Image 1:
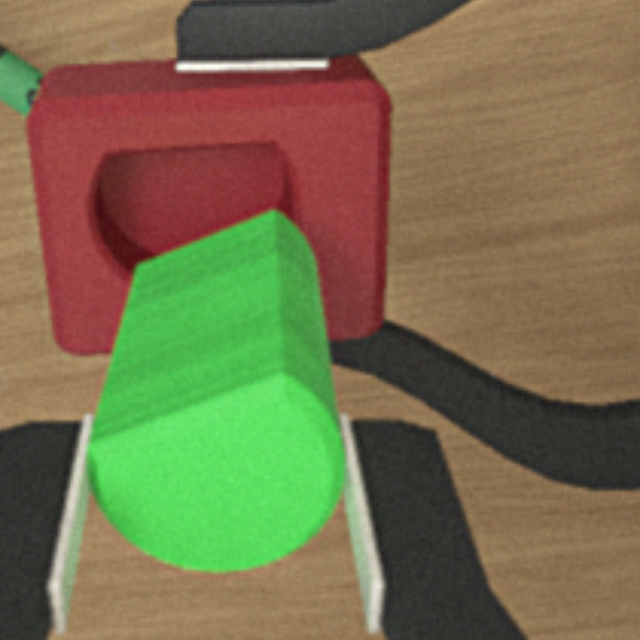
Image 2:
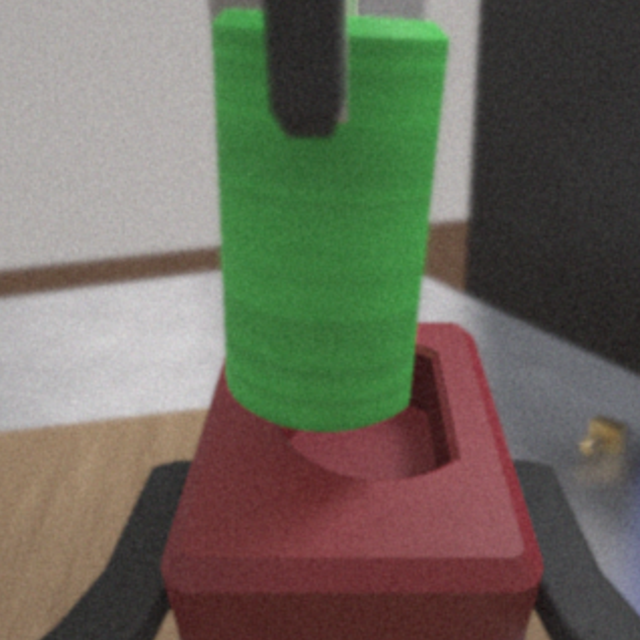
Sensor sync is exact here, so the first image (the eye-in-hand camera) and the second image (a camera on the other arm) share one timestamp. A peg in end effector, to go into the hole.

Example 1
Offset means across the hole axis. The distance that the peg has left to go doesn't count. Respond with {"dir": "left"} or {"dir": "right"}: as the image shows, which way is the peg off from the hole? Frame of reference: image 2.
{"dir": "left"}
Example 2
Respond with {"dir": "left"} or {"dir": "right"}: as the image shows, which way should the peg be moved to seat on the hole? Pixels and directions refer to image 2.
{"dir": "right"}
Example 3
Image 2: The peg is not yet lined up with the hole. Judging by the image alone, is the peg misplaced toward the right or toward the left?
Toward the left
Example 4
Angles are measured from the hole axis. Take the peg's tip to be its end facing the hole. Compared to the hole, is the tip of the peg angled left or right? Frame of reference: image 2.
Left.
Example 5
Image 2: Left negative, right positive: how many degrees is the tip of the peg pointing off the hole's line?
-3.1°
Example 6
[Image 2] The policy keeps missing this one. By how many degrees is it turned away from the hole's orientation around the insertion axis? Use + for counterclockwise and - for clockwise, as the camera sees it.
22.2°
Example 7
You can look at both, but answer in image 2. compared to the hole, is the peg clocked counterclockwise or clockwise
counterclockwise
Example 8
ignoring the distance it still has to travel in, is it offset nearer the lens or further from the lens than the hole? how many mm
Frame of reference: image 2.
nearer the lens, 3.1 mm
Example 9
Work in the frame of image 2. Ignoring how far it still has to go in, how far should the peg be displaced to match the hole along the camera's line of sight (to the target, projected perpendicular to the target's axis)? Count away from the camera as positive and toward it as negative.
+3.1 mm
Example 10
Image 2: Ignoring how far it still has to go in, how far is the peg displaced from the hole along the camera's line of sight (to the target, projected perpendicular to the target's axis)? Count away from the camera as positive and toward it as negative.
-3.1 mm
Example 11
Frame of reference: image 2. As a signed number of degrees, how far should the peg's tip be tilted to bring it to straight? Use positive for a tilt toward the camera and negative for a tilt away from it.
-5.3°
